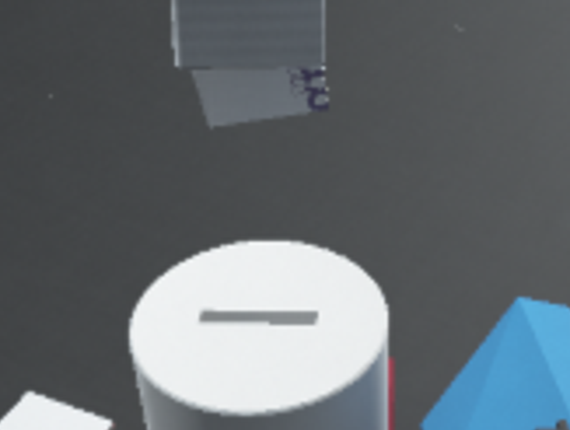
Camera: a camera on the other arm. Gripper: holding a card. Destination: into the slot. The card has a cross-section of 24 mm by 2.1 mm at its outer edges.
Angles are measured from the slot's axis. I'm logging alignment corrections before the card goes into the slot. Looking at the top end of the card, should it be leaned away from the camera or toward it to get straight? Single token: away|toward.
away
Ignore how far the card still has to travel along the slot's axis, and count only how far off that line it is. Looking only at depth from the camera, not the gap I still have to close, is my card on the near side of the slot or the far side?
It's on the far side.
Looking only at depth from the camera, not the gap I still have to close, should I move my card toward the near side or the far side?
Toward the near side.
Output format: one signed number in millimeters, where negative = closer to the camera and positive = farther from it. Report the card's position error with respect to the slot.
6
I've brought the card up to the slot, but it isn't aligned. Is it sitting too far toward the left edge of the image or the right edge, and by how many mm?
The right edge, 6 mm
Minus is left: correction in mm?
-6 mm
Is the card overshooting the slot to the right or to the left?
right
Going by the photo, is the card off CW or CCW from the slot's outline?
It's off 9° CCW.
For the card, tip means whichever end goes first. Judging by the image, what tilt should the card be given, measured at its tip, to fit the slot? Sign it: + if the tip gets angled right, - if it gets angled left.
-6°
